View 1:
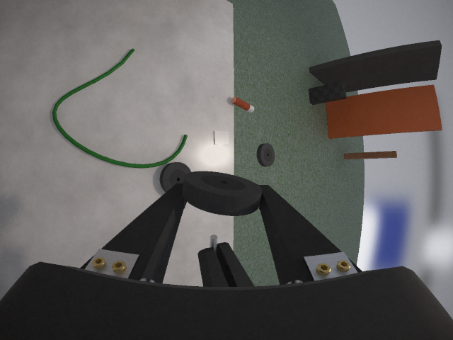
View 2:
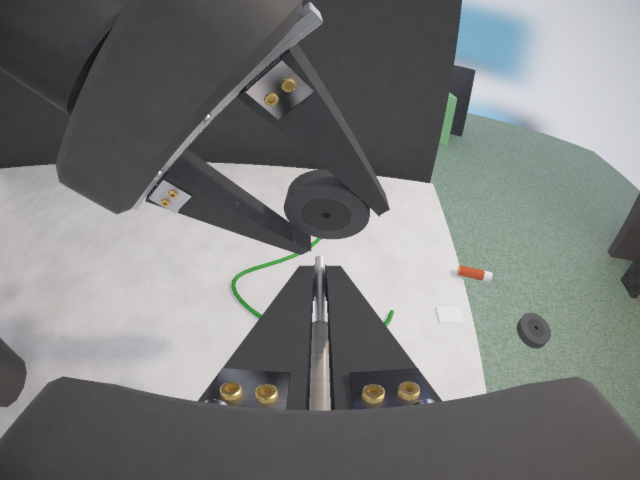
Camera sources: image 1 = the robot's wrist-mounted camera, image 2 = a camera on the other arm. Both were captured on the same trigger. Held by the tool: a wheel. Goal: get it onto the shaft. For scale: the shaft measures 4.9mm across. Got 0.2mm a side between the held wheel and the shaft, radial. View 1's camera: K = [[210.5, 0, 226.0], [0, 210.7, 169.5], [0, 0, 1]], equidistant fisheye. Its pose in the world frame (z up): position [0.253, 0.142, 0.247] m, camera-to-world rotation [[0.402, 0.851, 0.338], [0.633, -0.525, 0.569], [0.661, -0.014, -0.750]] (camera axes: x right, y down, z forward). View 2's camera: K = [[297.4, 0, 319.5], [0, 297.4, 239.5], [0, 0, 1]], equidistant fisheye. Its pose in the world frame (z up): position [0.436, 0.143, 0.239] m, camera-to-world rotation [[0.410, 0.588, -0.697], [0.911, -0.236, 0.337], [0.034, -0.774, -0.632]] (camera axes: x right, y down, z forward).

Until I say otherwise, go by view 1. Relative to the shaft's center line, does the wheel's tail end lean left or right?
right
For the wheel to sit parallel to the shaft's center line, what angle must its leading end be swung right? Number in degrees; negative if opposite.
6
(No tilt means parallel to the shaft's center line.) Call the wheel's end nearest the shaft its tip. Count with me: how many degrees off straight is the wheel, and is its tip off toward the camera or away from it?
4 degrees, toward the camera.
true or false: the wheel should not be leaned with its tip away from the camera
false
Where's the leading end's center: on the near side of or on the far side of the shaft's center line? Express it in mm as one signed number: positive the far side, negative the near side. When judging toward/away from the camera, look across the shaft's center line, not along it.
2.1
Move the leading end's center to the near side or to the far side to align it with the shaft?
near side
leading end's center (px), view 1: (220, 199)
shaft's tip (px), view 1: (213, 236)
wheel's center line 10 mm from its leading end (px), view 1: (223, 184)
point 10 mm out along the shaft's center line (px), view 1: (214, 224)
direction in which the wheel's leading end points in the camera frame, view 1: [-0.18, 0.96, 0.21]
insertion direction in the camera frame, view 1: [-0.07, 0.96, 0.28]
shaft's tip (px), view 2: (319, 258)
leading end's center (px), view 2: (326, 215)
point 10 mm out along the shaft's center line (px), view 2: (319, 241)
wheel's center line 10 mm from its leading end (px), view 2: (328, 202)
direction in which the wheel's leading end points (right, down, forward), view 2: [-0.13, 0.82, -0.55]
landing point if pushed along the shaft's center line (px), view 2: (326, 257)
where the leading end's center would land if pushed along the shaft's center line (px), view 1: (218, 235)
